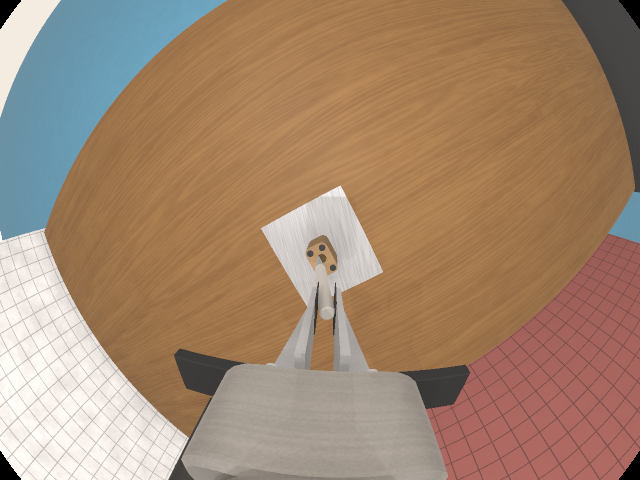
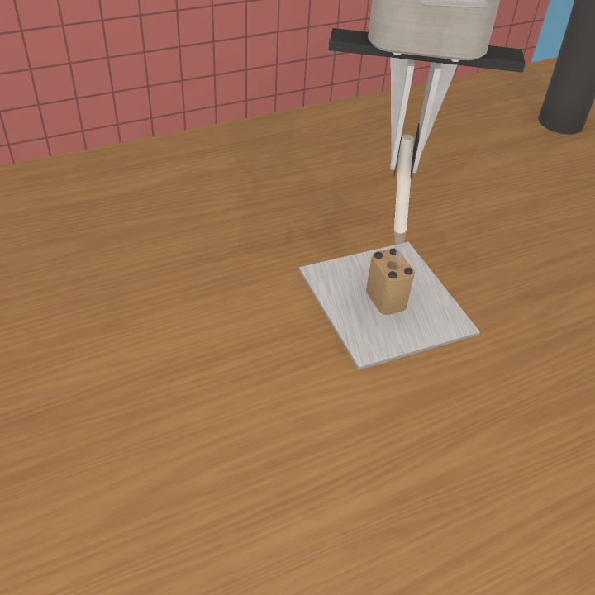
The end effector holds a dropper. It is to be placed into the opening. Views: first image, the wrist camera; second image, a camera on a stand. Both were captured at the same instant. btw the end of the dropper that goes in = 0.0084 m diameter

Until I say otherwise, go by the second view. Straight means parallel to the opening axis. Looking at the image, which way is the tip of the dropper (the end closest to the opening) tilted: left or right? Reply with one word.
right
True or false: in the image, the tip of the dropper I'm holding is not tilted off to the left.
True
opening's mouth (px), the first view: (321, 258)
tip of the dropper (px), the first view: (318, 256)
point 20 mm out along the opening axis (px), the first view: (321, 264)
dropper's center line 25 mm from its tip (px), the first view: (319, 264)
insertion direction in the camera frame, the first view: [0.05, -0.22, 0.97]
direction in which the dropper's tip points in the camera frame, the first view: [-0.05, -0.23, 0.97]
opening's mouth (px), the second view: (392, 265)
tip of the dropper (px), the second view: (397, 267)
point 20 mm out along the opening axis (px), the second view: (396, 246)
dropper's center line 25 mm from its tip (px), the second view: (399, 242)
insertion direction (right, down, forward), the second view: [-0.05, 0.71, 0.70]
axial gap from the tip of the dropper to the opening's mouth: 0.5 mm
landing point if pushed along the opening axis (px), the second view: (397, 267)
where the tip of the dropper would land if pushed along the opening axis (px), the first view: (318, 256)
